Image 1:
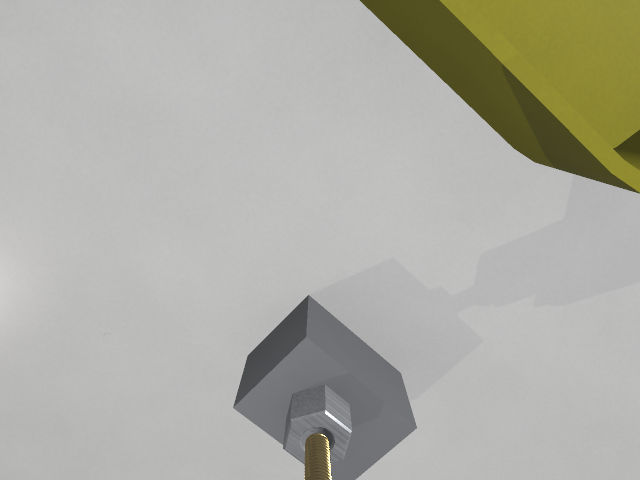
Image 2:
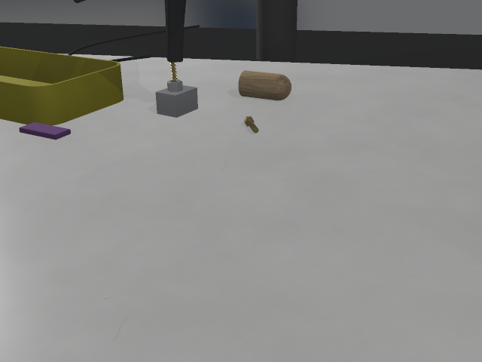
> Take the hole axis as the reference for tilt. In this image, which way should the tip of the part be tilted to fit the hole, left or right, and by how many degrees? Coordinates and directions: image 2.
Left, 2 degrees
